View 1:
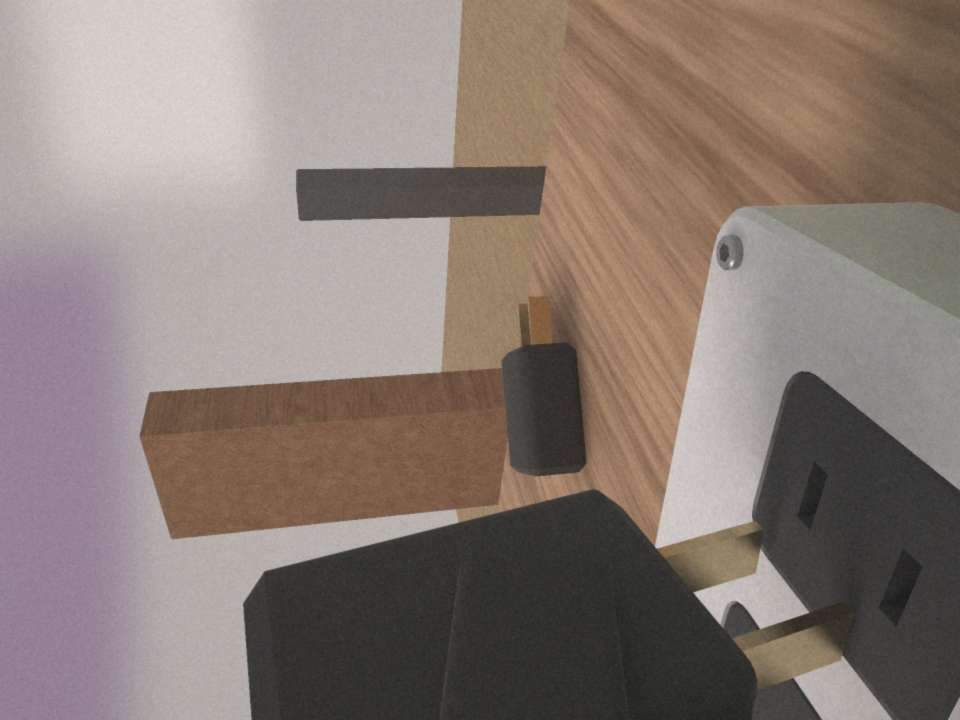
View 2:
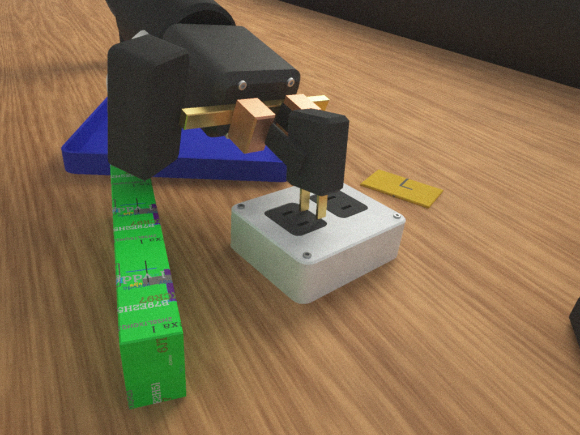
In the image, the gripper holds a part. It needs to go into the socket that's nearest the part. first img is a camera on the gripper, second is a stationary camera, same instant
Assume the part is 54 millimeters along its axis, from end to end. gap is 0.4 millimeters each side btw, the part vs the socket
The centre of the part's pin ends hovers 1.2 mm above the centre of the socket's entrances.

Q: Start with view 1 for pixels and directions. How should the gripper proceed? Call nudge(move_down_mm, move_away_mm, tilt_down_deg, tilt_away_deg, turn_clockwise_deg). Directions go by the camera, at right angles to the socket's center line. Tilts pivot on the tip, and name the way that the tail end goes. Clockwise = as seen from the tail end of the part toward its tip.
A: nudge(-3.7, -8.8, -8, 3, 2)
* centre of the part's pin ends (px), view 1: [798, 585]
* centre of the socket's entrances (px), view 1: [852, 538]
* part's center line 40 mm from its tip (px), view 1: [425, 704]
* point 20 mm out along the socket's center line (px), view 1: [655, 563]
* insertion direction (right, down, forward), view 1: [0.98, -0.06, 0.20]
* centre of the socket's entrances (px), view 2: [295, 218]
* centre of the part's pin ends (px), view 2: [312, 214]
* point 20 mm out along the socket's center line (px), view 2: [298, 184]
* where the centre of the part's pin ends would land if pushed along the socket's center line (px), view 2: [311, 216]
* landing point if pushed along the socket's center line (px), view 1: [808, 583]
